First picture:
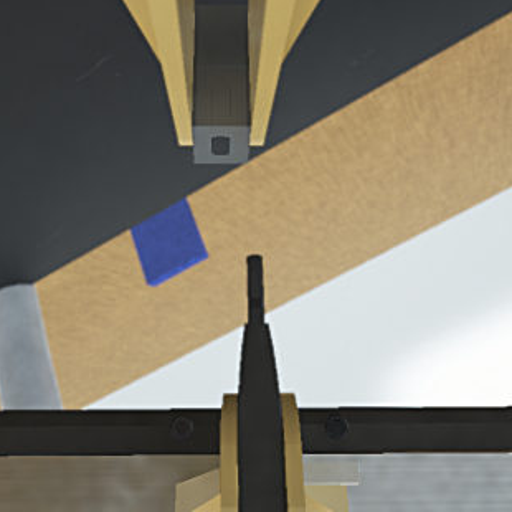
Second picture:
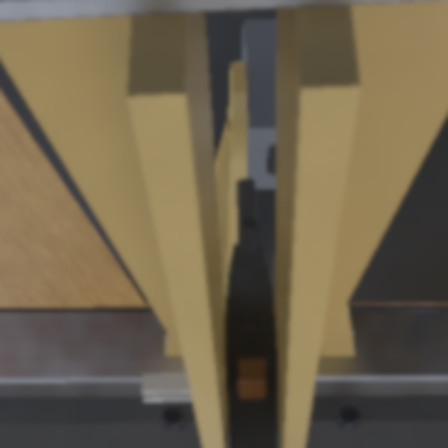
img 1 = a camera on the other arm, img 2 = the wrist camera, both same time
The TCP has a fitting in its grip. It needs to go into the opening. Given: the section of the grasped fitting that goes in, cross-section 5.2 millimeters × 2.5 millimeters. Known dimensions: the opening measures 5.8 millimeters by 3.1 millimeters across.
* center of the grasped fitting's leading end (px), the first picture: [254, 260]
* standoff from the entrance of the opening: 0.015 m
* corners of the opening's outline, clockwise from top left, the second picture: [267, 144], [289, 144], [286, 175], [265, 175]
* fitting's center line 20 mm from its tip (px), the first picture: [259, 401]

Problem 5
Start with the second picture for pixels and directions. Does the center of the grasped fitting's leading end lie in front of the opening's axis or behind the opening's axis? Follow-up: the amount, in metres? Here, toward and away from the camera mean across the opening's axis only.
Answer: 0.009 m in front

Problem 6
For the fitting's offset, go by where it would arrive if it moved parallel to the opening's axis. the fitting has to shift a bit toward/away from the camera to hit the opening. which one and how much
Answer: away, 9 mm
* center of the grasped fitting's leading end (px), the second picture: [246, 192]
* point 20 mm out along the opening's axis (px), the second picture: [283, 267]
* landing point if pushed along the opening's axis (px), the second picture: [243, 110]
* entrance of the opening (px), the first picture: [221, 146]
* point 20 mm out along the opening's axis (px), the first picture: [221, 272]
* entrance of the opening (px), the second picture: [277, 160]

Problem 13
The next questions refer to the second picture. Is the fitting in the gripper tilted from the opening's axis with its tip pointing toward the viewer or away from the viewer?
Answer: toward

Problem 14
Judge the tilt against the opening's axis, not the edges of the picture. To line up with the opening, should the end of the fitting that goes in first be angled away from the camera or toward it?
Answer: away
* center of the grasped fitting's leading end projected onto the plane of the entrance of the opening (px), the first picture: [251, 172]

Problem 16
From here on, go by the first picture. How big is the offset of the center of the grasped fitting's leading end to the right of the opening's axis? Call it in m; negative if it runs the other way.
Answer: +0.005

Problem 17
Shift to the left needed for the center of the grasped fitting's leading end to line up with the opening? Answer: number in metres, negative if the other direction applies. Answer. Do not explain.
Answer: +0.005
